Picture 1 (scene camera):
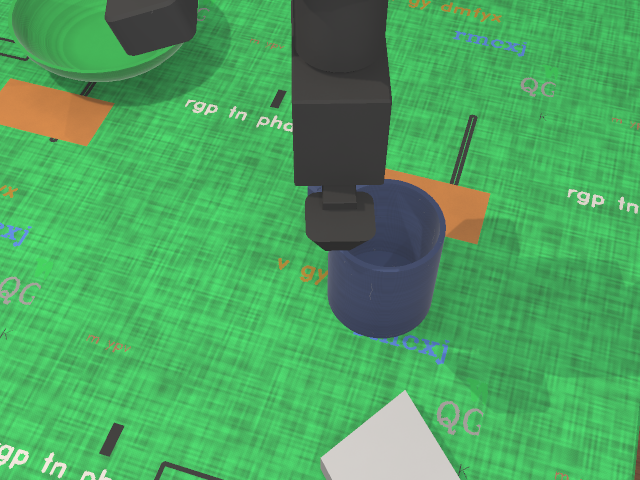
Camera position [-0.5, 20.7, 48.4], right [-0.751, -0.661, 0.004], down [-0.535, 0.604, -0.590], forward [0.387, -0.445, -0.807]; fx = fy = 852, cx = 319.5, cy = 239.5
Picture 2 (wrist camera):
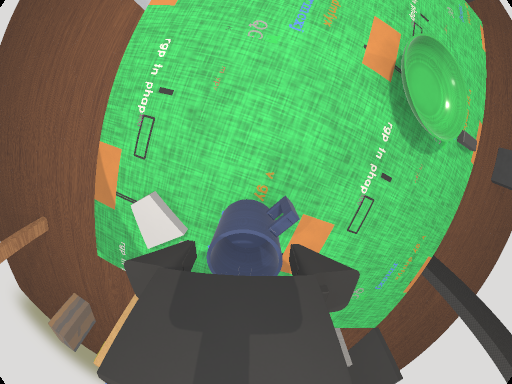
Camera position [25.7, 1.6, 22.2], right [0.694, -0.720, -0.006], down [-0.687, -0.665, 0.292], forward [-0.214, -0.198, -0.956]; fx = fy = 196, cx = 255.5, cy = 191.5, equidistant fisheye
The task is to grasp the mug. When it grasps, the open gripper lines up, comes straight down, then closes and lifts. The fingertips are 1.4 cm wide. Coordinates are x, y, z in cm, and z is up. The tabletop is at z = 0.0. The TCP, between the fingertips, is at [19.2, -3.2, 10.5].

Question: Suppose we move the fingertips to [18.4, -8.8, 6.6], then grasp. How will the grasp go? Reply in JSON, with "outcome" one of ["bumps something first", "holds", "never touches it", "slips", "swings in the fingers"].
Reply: {"outcome": "holds"}
